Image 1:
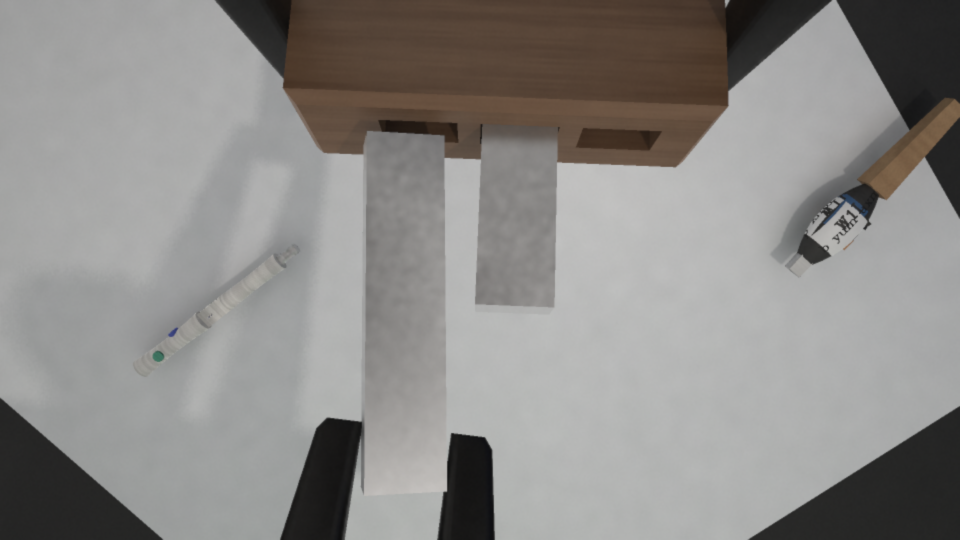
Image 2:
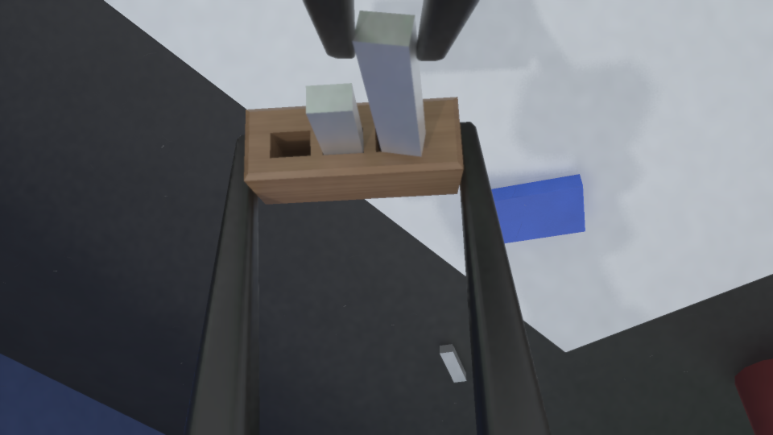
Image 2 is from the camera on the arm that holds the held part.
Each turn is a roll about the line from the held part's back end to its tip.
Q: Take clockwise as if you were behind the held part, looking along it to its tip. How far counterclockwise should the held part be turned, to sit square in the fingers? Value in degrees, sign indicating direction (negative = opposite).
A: 10
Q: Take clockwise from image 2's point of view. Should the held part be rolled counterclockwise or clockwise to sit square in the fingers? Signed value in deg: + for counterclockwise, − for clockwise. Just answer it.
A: 10
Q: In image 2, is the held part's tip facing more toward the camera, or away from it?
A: Away
